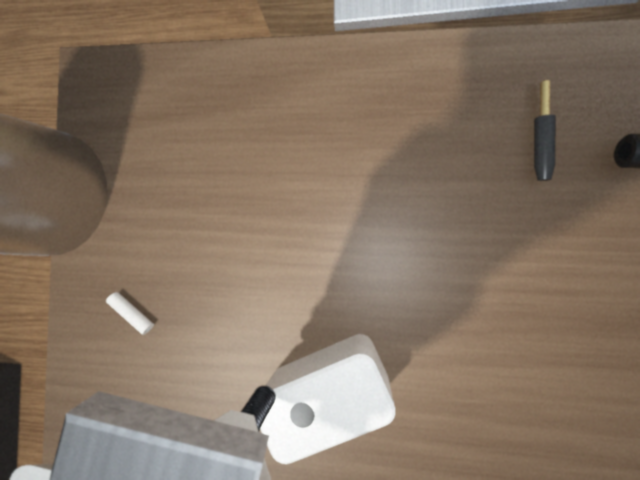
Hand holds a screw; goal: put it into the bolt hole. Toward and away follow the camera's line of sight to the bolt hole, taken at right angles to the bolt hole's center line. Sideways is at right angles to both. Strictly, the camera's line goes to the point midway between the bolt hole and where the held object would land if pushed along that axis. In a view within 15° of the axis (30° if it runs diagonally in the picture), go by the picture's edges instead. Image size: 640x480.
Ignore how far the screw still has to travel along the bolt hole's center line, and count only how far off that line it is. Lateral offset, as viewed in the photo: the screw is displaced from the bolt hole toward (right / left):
Left
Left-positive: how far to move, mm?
-17 mm
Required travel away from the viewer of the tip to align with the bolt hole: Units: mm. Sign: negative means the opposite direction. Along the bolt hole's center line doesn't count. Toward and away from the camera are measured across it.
3
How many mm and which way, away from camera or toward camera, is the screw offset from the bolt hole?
3 mm toward the camera.
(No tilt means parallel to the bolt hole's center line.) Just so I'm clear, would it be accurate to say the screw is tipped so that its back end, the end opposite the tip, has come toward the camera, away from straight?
No
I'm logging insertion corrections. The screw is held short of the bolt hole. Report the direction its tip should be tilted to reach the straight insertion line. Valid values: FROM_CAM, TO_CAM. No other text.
FROM_CAM
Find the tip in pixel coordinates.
(265, 395)
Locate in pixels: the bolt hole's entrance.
(302, 415)
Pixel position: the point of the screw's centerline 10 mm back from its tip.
(256, 410)
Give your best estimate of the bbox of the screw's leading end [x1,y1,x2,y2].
[254, 385, 276, 406]
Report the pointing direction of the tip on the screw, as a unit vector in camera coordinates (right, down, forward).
[0.19, -0.11, 0.98]
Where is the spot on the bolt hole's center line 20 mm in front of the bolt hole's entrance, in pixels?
(292, 442)
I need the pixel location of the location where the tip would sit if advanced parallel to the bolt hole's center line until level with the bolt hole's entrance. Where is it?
(268, 390)
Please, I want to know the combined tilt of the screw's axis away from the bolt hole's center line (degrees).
9
